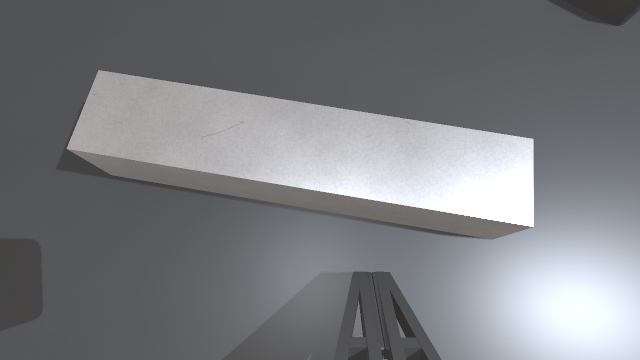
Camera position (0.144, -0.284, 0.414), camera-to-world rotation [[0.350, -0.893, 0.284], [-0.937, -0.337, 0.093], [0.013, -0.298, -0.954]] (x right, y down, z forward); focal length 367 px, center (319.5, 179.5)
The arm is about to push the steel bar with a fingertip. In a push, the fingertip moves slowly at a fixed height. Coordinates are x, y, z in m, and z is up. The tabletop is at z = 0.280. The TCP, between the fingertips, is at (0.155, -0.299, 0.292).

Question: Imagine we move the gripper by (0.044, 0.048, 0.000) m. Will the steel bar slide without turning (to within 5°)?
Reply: No.
